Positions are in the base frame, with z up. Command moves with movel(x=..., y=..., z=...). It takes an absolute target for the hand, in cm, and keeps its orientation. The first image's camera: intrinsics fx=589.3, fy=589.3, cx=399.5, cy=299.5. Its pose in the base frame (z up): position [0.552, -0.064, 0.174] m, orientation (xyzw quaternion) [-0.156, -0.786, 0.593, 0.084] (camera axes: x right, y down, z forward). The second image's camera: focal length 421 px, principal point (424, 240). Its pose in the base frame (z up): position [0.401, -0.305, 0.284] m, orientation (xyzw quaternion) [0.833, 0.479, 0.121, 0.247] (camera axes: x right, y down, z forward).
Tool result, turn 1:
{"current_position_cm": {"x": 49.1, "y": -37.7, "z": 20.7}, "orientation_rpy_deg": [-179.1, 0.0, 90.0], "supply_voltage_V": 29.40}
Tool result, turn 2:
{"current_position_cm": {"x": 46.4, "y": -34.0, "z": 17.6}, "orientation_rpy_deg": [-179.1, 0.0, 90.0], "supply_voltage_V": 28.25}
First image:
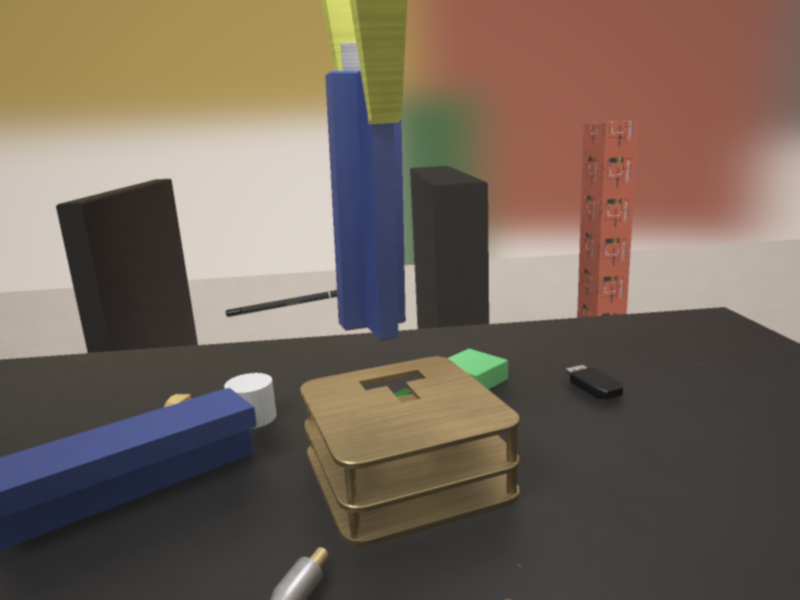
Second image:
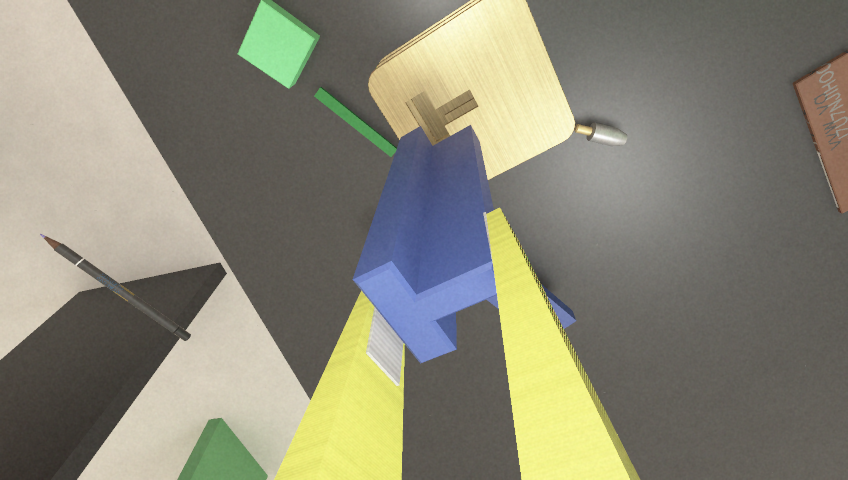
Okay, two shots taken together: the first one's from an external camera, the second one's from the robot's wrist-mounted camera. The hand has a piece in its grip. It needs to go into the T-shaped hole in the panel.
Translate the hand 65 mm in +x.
movel(x=52.9, y=-34.0, z=17.6)

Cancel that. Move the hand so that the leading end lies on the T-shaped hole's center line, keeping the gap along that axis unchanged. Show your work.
Now at {"x": 46.4, "y": -34.0, "z": 17.6}
Move by {"x": -0.8, "y": 0.5, "z": 0.0}
x: 46.4 - 0.8 = 45.6
y: -34.0 + 0.5 = -33.5
z: 17.6 + 0.0 = 17.6
So: movel(x=45.6, y=-33.5, z=17.6)
